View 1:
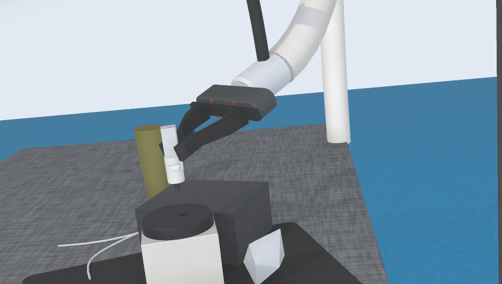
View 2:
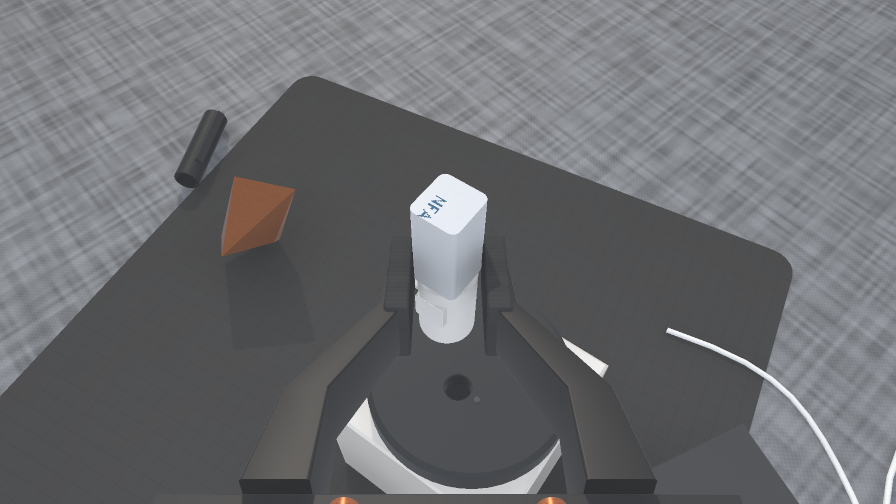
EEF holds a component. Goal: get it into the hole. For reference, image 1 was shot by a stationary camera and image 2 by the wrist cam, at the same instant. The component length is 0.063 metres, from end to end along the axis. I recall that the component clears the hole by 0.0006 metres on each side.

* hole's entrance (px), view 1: (183, 214)
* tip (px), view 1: (177, 188)
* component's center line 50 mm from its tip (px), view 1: (169, 139)
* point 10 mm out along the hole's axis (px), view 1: (182, 204)
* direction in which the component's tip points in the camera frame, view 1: [0.12, 0.96, 0.25]
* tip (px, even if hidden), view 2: (446, 331)
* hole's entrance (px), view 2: (457, 387)
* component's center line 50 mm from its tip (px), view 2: (448, 235)
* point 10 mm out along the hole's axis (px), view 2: (458, 375)
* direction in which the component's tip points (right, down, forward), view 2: [-0.01, 0.57, 0.82]
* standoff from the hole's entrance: 29.4 mm
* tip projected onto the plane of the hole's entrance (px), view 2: (446, 370)
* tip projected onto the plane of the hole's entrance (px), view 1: (181, 216)
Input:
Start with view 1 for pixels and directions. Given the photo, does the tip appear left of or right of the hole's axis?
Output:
left
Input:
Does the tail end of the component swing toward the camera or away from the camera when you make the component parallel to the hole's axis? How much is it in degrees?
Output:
0°
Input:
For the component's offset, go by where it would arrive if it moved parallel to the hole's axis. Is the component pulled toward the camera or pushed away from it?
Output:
pulled
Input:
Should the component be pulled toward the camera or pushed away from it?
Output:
pushed
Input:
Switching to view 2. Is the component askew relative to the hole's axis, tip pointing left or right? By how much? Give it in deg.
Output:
0°
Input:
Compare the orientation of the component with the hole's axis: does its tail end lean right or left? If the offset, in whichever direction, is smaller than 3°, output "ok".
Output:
ok
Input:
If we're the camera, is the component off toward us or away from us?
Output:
away from us
